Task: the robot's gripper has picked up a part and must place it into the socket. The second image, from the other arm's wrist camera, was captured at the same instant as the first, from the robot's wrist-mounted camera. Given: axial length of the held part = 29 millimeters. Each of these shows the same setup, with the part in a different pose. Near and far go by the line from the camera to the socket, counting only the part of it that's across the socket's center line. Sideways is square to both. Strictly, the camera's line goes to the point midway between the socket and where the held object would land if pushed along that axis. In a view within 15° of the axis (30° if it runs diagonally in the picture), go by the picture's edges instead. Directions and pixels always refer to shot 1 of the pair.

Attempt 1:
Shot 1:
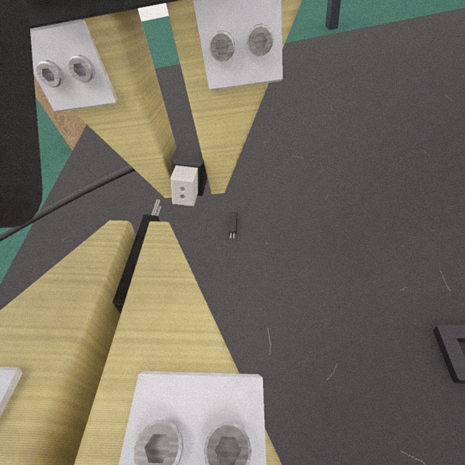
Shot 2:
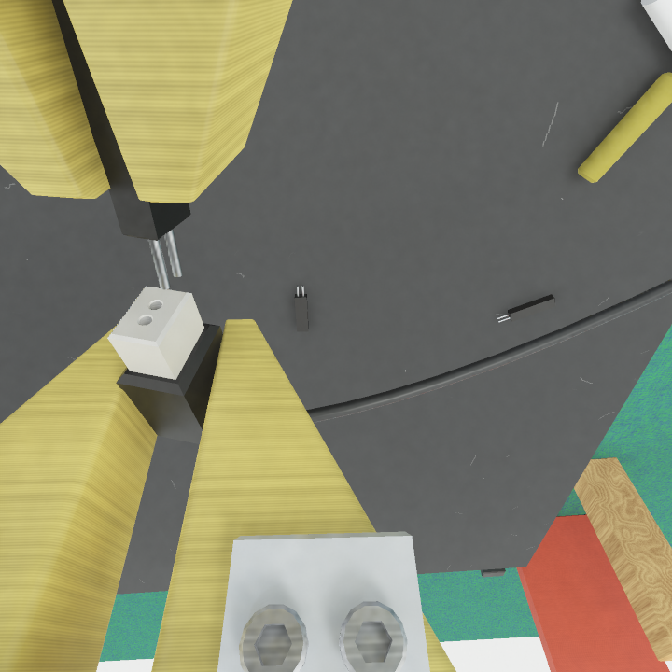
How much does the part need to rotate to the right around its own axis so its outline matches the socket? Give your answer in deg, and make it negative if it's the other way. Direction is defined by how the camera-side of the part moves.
-0.7
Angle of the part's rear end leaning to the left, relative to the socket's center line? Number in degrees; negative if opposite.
-4.0
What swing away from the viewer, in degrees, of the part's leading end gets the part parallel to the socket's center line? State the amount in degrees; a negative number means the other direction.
11.1
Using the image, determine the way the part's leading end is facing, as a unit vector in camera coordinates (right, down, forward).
[0.08, -0.80, 0.59]

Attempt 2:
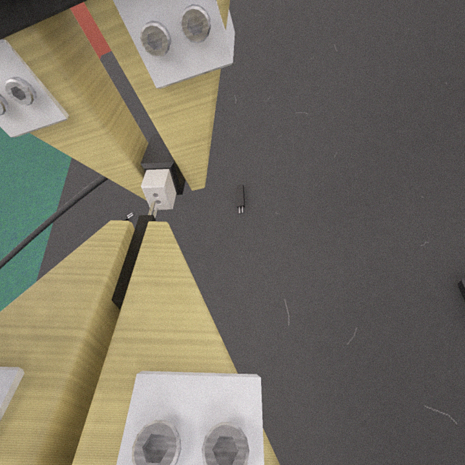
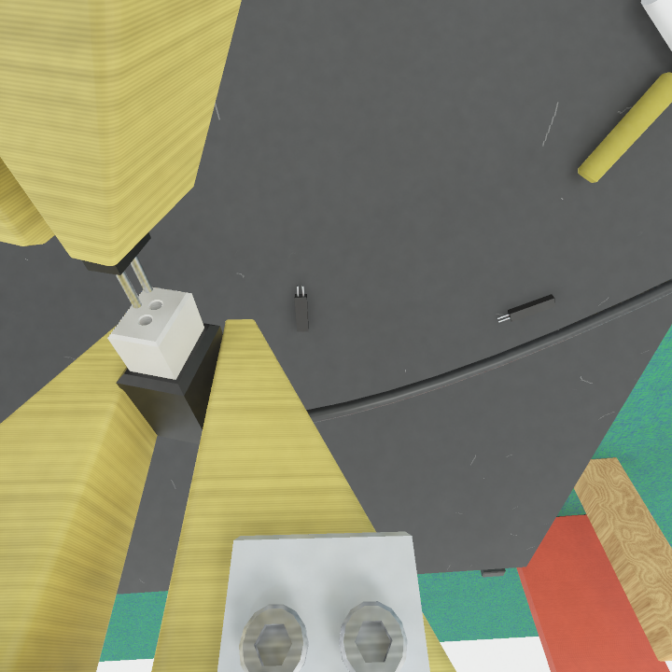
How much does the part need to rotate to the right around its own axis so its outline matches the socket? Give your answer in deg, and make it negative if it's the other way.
0.0
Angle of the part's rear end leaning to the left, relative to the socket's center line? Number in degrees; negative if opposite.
0.0
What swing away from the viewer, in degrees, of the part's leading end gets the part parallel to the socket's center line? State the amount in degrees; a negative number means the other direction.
0.0
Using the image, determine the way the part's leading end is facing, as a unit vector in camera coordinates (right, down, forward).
[0.02, -0.76, 0.64]

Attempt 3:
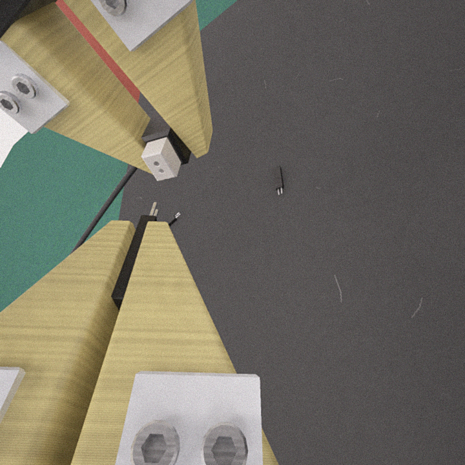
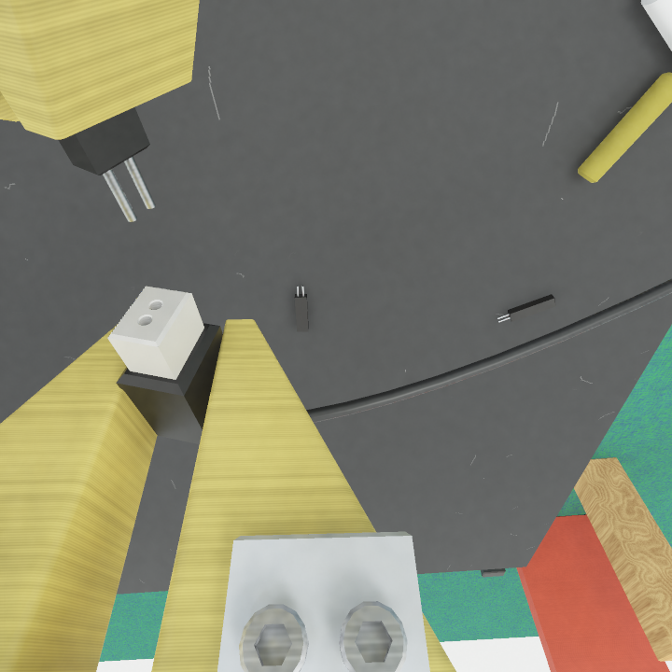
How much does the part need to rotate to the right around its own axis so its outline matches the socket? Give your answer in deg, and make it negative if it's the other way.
-20.5
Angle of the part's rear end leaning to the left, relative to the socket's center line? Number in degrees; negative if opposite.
-0.3
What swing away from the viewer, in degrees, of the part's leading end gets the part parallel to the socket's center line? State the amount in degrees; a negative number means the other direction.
-3.8
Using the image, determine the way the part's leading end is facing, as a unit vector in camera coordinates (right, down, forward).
[0.03, -0.73, 0.68]

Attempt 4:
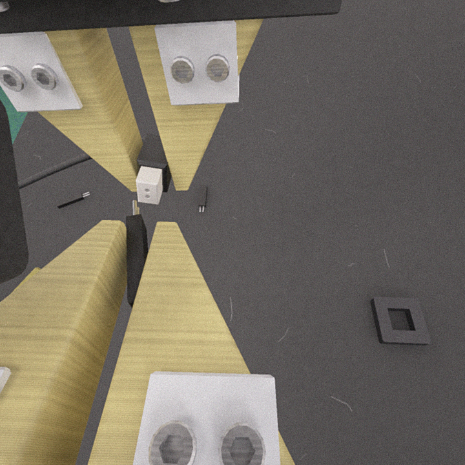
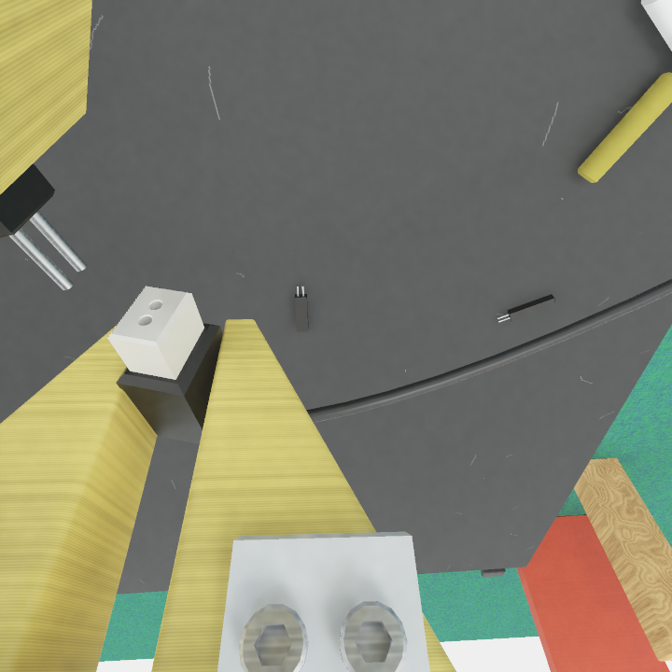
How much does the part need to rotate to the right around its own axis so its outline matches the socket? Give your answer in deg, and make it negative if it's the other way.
9.3
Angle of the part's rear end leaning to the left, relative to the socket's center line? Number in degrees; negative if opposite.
-14.7
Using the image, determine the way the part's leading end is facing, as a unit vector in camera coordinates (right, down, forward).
[-0.24, -0.77, 0.59]
